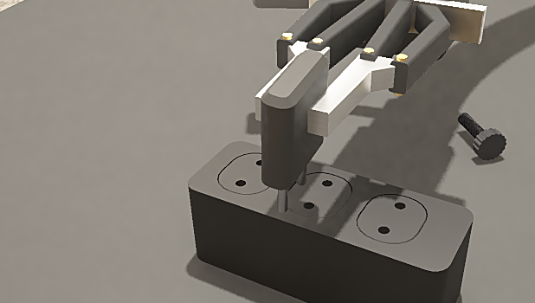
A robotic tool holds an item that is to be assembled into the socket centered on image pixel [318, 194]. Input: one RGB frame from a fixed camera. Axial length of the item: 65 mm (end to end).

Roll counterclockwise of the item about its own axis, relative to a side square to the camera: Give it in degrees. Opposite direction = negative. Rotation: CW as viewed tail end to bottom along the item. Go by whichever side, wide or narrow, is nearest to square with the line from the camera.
-24

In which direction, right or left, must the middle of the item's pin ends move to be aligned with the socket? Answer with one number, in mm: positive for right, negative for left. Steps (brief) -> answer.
Bottom at (292, 196), socket at (318, 194)
Gap along the axis ≈ 9.6 mm
Pushed straight in, it lands at (292, 213)
Its miss has a component of 26.0 px left
Scale that way ≈ 2.2 px/mm
Offset = 26.0 / 2.2 = 11.8 mm
Answer: 11.8

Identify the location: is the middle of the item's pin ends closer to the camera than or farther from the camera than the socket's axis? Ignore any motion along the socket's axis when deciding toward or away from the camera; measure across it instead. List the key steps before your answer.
Bottom at (292, 196), socket at (318, 194)
Gap along the axis ≈ 9.6 mm
Pushed straight in, it lands at (292, 213)
Its miss has a component of 18.9 px closer to the camera
Scale that way ≈ 1.36 px/mm
Offset = 18.9 / 1.36 = 13.9 mm
Answer: Closer

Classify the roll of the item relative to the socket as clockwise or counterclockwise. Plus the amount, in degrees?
Counterclockwise, 3 deg

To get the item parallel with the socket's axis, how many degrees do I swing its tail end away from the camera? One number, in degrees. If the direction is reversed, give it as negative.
6

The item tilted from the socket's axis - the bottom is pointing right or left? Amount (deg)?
Left, 2 deg
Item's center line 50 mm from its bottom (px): (295, 104)
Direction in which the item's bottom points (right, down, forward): [-0.02, 0.75, 0.66]
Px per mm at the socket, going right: 2.2
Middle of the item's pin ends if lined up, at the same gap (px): (318, 177)
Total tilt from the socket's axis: 7 deg
